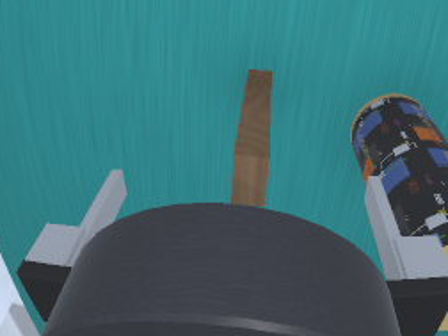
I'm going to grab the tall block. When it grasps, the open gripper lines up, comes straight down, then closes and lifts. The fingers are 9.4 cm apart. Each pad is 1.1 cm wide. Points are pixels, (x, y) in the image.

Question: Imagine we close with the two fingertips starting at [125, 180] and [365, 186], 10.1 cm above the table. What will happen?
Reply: The fingers miss it, and close on air.
